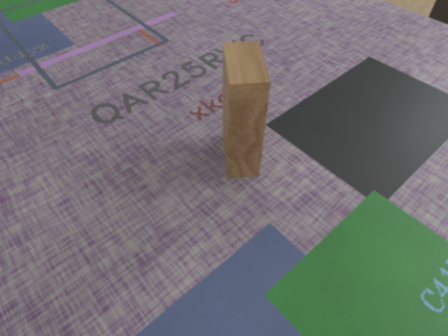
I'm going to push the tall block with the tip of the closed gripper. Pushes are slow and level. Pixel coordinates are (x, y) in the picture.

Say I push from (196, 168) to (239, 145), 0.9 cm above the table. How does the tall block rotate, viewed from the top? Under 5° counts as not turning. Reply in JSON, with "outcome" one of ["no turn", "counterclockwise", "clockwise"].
{"outcome": "counterclockwise"}
